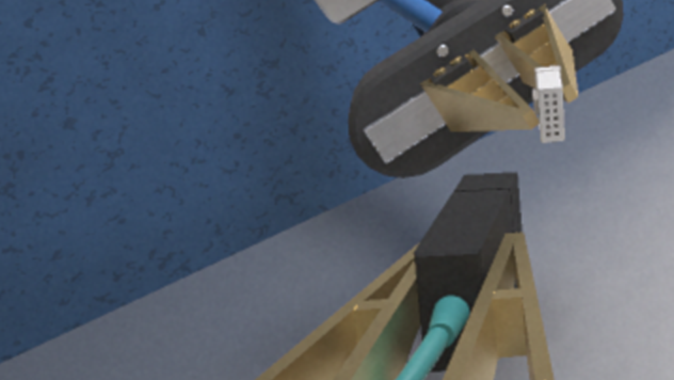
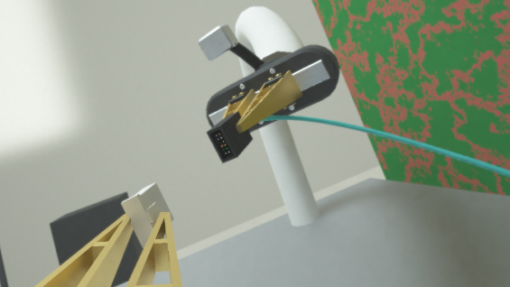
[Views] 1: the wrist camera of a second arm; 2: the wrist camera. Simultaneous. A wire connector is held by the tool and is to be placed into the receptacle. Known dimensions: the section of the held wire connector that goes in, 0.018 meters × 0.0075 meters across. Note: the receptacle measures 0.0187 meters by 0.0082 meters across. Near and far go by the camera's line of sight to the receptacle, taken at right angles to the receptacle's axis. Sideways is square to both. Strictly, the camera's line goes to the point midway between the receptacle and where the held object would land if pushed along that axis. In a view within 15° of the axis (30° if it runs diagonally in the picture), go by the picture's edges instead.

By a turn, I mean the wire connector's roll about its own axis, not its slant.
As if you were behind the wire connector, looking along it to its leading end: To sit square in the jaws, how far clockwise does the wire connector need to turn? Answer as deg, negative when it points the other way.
26
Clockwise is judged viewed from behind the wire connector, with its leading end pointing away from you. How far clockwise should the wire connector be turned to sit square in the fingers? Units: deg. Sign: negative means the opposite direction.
26
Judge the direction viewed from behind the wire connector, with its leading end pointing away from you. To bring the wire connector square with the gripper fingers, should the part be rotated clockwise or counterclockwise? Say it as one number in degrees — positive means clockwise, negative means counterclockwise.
26
